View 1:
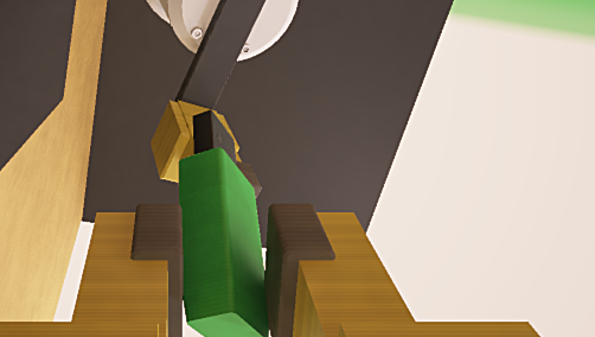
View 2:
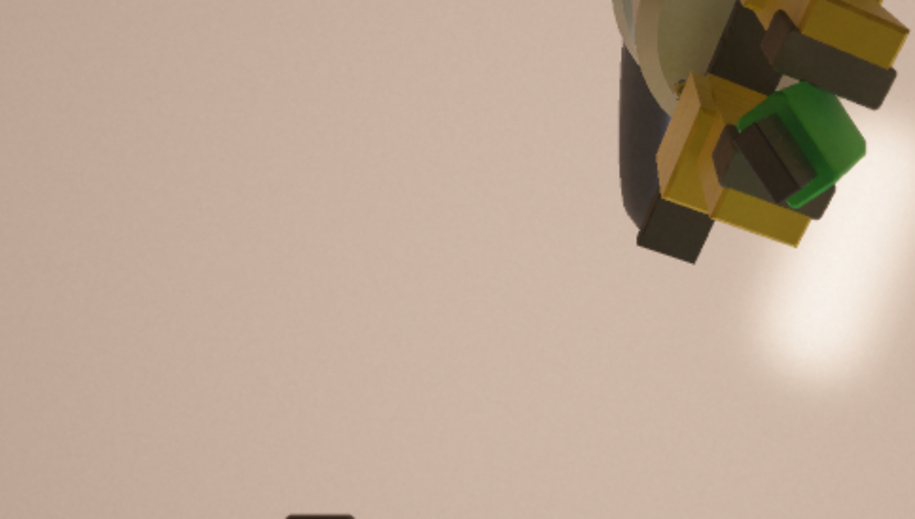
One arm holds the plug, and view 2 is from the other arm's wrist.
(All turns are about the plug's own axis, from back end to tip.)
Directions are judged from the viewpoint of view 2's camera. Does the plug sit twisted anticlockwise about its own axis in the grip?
no

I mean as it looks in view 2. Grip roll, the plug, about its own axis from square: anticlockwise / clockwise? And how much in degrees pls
28.5 degrees clockwise

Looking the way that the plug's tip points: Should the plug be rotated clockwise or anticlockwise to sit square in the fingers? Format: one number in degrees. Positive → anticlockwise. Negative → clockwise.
-28.5

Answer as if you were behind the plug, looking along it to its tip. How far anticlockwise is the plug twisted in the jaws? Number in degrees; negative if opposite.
28.5
